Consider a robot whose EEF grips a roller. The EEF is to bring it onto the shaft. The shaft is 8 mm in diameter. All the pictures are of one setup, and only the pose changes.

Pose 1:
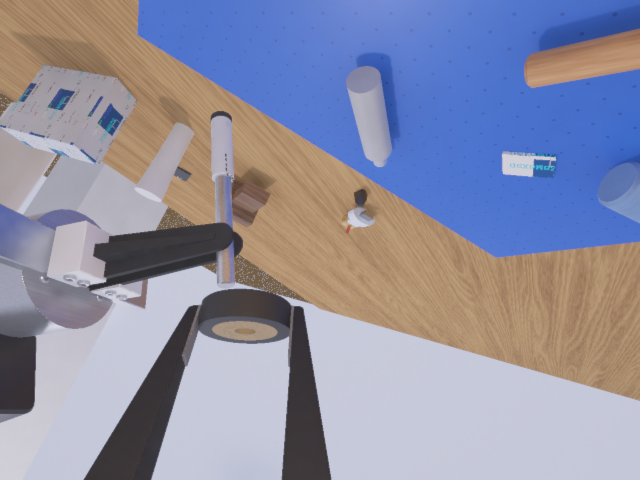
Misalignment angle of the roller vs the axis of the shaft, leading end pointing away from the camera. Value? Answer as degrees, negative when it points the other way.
3
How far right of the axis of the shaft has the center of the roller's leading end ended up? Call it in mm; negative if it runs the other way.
8.8
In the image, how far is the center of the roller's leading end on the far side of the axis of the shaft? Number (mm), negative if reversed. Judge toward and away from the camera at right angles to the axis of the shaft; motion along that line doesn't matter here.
-9.6
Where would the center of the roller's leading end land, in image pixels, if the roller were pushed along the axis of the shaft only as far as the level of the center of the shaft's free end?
[246, 277]
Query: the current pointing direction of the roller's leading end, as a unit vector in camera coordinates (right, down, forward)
[0.00, -0.87, 0.49]

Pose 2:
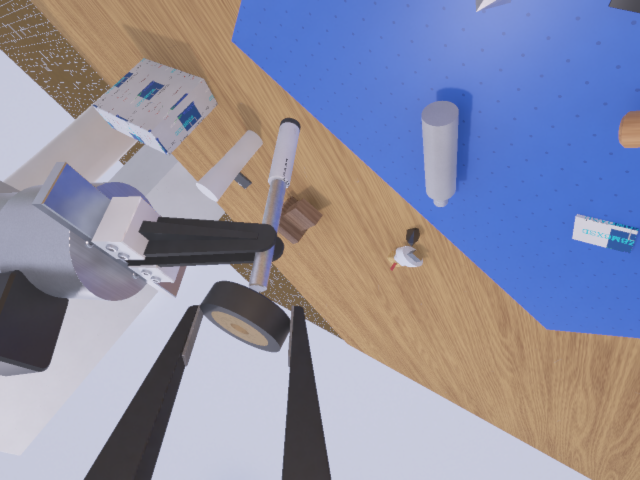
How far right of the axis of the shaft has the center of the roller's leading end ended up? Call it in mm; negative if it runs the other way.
-0.2
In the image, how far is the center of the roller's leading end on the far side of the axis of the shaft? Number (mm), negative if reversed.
-1.3
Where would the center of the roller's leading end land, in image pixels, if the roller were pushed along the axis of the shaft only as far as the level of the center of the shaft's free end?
[257, 287]
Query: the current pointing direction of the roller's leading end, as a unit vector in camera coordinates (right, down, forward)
[0.41, -0.77, 0.49]

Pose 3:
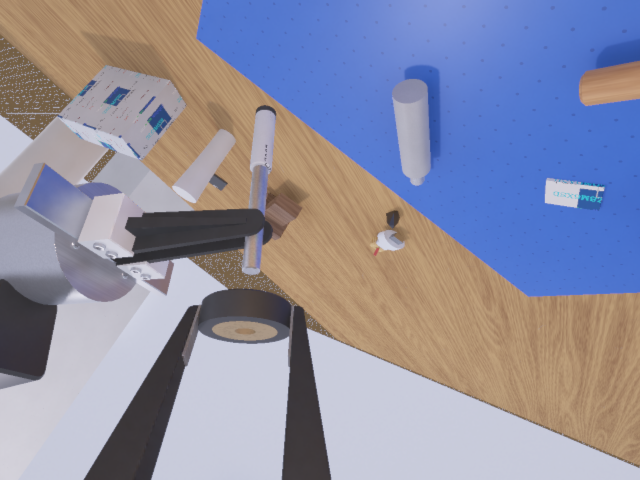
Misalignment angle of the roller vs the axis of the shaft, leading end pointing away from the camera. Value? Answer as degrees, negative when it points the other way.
0
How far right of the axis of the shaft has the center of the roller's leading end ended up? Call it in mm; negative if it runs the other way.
0.0
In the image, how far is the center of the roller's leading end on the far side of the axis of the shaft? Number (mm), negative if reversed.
0.0
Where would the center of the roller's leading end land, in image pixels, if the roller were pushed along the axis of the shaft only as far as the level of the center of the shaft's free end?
[250, 271]
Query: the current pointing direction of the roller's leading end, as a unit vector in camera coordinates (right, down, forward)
[0.00, -0.87, 0.49]

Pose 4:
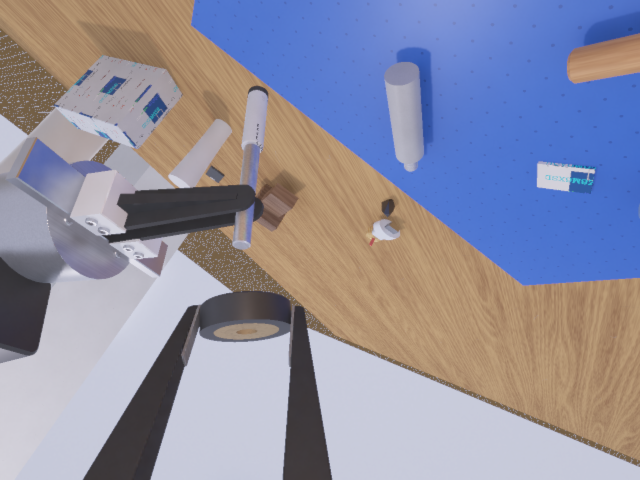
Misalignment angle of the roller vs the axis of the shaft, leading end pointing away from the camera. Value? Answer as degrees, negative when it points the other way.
-3
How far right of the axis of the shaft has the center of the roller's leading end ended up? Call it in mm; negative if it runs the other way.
4.7
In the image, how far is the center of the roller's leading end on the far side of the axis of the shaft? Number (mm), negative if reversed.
2.9
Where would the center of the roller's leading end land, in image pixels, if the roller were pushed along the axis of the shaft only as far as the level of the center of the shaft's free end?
[251, 249]
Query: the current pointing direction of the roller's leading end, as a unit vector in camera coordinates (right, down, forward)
[-0.10, -0.90, 0.42]

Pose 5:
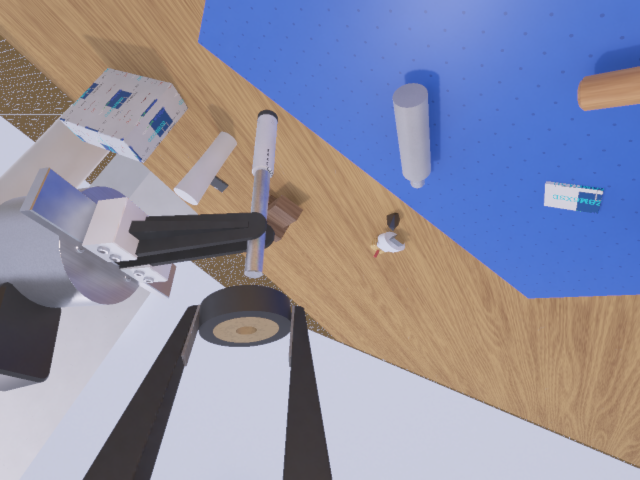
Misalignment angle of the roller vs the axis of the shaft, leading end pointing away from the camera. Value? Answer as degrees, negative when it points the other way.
6
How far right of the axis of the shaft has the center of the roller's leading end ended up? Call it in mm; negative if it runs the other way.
-1.8
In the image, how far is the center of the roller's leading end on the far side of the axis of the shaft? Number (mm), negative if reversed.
-2.1
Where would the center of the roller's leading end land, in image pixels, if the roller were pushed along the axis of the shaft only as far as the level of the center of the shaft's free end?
[249, 272]
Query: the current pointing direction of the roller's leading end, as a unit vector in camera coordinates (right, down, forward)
[-0.12, -0.83, 0.55]
